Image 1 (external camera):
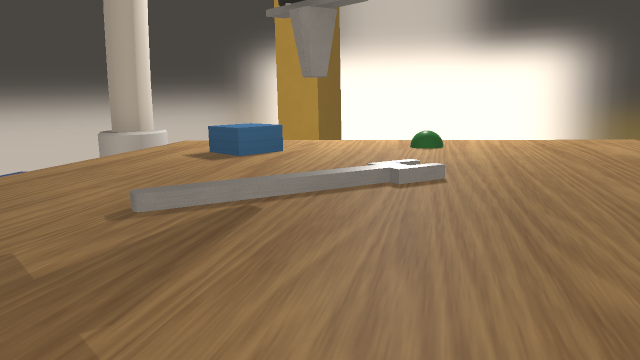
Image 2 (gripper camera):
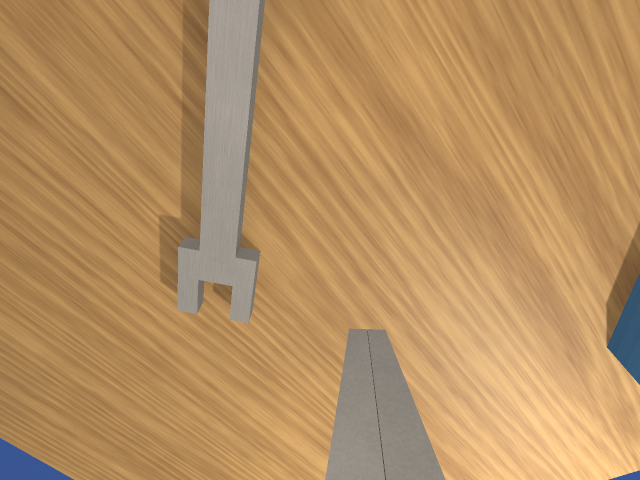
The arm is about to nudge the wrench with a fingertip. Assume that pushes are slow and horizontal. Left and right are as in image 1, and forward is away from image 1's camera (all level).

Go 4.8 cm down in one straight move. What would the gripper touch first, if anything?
Nothing
